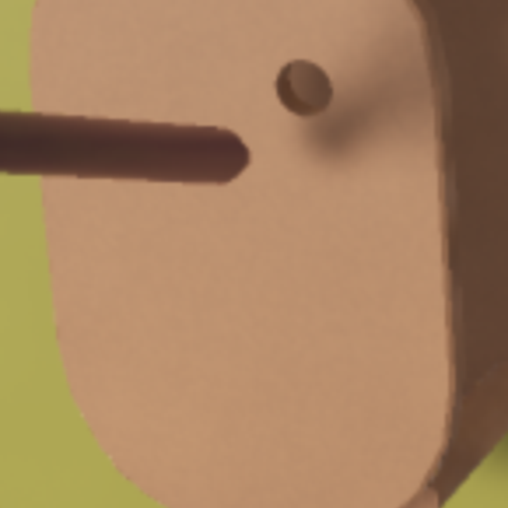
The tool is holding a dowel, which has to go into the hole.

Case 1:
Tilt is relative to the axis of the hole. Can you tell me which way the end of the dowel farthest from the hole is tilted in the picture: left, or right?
Left

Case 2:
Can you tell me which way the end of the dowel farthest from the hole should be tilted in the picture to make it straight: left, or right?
Right

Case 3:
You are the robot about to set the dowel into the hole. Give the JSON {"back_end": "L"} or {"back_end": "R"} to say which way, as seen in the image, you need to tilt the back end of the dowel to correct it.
{"back_end": "R"}

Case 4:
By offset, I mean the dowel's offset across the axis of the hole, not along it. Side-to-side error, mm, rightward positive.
-1.7 mm

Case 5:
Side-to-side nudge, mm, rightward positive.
1.7 mm

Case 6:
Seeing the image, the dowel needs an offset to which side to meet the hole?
The right

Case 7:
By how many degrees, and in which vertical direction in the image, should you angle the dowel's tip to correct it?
17° up

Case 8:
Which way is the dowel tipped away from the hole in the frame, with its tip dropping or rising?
dropping

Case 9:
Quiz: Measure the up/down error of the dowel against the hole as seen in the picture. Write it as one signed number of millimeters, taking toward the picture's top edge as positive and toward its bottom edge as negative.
-3.9 mm

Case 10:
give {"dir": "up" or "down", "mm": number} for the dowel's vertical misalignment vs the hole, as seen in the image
{"dir": "down", "mm": 3.9}
